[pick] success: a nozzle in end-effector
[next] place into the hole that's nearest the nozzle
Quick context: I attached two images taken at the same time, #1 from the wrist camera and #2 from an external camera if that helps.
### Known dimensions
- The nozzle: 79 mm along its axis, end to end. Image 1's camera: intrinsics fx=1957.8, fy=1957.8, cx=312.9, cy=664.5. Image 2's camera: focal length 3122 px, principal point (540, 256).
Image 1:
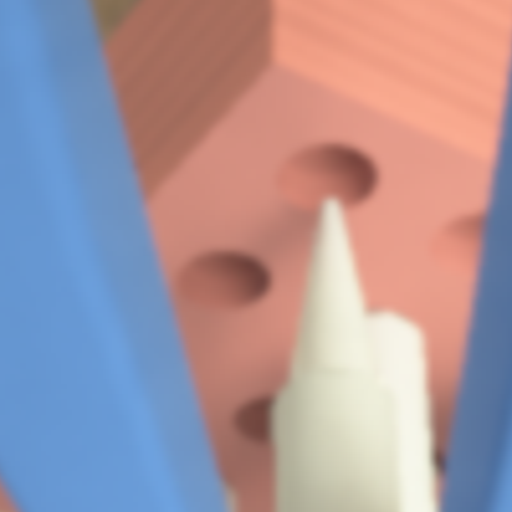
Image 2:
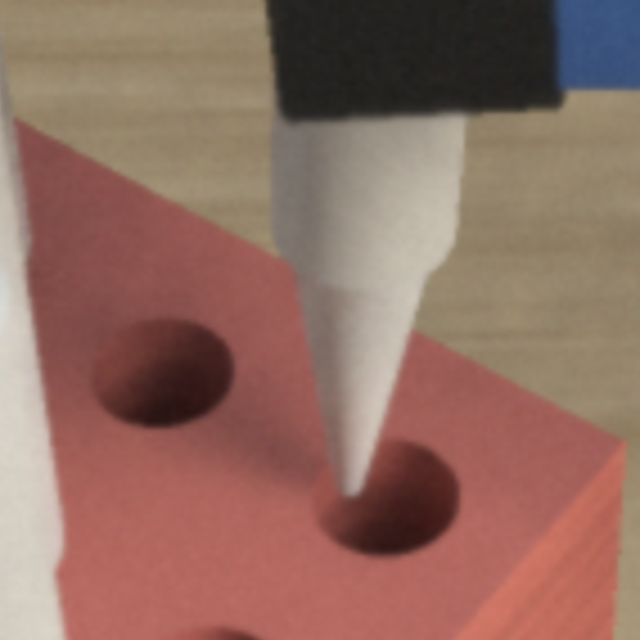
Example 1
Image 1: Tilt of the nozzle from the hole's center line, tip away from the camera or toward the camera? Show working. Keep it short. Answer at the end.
If it were straight, the nozzle would be seen about 50° from end-on
It's seen about 47° from end-on
Its rear end leans 50 - 47 = 3° toward the camera, so its tip points away from the camera
Answer: away

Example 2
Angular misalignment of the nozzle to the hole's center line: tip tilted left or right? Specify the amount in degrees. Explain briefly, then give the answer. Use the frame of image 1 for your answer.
Tip at (329, 206)
30 mm back along its center line: (337, 451)
If it were straight, that would be at (341, 462)
The difference has a component of 4.0 px left
At about 10.86 px/mm, that's 4.0 / 10.86 = 0.4 mm
Its rear end leans asin(0.4 / 30) = 1° that way, so its tip points right
Answer: right, 1°

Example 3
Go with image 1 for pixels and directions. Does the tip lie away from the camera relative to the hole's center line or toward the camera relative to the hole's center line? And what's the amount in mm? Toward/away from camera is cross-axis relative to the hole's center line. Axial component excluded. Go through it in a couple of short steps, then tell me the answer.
Image 1: tip at (329, 206), hole at (327, 178)
Image 2: tip at (348, 484), hole at (385, 496)
Let g be the gap along the axis, d the offset away from image 1's camera, and s the offset to the right in image 1
s ≈ 0.0 mm
In image 1 it looks 2.7 mm out along the axis: 0.76 g + 0.65 d = 2.7
In image 2 it looks -2.5 mm across the axis (right is positive): -1.0 d - 0.01 s = -2.5
Solving: g = 1.4 mm, d = 2.5 mm
Answer: away, 2.5 mm
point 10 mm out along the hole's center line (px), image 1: (331, 260)
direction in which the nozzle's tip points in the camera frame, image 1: [-0.02, -0.87, 0.50]
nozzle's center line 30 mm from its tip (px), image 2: (366, 165)
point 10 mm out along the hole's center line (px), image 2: (382, 400)
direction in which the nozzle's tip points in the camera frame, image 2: [-0.08, 0.69, 0.72]
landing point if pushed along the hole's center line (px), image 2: (348, 498)
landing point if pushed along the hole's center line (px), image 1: (329, 195)

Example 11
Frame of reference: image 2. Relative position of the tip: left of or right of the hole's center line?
left

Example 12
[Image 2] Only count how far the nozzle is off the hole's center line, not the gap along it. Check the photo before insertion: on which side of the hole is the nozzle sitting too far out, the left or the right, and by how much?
The left, 2.5 mm

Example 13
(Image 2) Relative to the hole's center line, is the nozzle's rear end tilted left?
no

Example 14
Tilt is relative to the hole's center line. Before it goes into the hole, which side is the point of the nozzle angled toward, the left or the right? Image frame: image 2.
It's angled toward the left.
